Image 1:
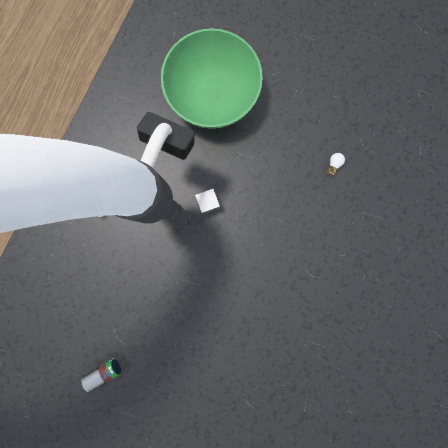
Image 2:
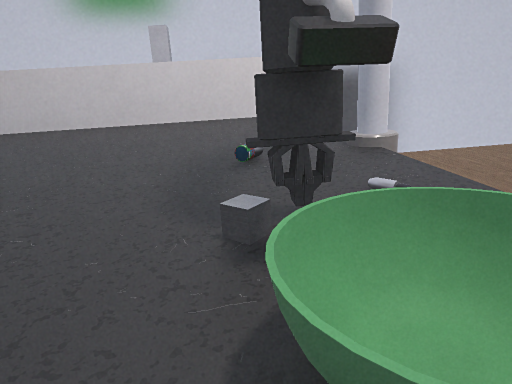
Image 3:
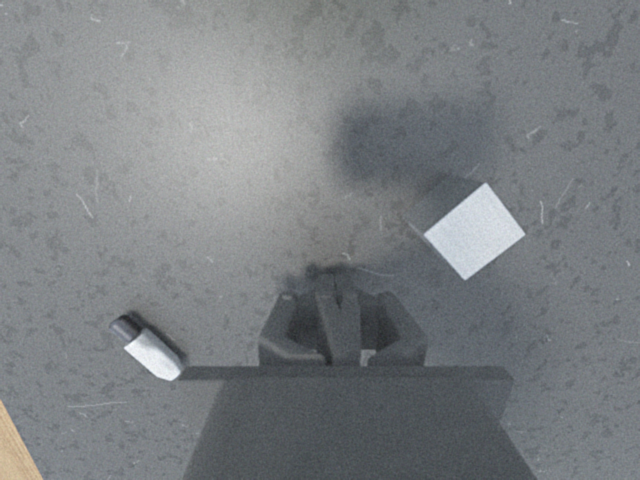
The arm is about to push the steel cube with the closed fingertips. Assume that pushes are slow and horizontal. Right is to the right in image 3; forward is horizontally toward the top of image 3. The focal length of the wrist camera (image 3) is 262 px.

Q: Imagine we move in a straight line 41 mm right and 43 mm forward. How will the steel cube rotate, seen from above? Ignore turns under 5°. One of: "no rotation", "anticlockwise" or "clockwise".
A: clockwise

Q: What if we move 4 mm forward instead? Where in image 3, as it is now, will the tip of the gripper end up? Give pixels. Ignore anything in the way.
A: (333, 287)
